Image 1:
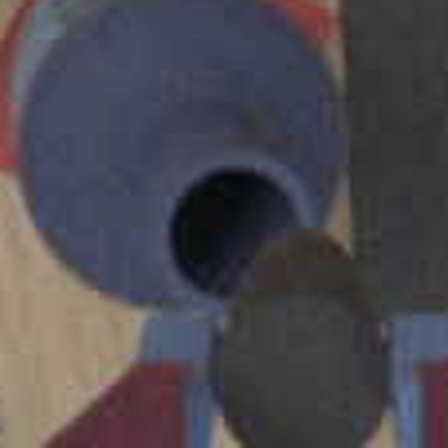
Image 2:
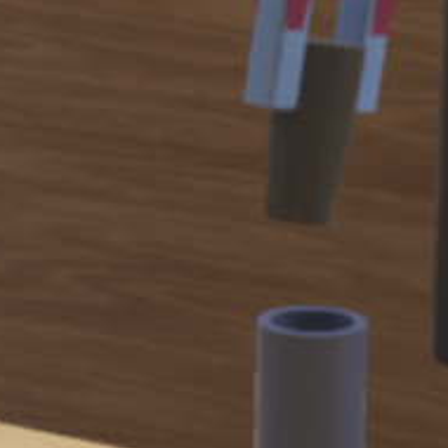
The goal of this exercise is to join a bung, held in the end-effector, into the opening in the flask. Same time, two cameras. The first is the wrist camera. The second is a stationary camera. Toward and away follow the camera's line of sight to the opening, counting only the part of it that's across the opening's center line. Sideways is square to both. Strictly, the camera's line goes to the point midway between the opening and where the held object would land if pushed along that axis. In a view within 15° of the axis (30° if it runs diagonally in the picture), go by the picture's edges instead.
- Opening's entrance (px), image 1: [234, 233]
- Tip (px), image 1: [302, 283]
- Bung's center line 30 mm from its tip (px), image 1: [302, 371]
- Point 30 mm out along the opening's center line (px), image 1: [275, 306]
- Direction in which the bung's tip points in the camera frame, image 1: [0.00, 0.00, 1.00]
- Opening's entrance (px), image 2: [312, 320]
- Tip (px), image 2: [296, 220]
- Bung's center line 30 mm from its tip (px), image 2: [320, 59]
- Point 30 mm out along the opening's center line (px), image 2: [316, 165]
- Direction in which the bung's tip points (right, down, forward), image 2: [-0.12, 0.98, 0.15]
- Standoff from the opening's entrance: 20.3 mm
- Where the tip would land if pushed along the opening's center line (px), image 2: [294, 325]
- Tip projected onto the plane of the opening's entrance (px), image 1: [272, 235]

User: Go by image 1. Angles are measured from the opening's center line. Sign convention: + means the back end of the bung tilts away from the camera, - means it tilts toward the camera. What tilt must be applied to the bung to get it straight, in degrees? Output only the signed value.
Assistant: +6

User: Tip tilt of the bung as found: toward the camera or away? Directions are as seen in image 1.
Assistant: As found, the tip is tilted 6° away from the camera.

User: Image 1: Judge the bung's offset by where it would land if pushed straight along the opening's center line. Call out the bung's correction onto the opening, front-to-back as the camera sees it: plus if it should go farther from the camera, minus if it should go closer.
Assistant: -2.8 mm

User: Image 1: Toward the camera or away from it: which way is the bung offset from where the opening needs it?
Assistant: Away

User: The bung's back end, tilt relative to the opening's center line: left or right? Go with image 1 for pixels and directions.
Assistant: Left

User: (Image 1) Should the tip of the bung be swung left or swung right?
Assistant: It should be swung left.

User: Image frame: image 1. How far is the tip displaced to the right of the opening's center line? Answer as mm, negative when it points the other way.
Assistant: 3.8

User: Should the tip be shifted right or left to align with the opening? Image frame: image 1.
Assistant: Left
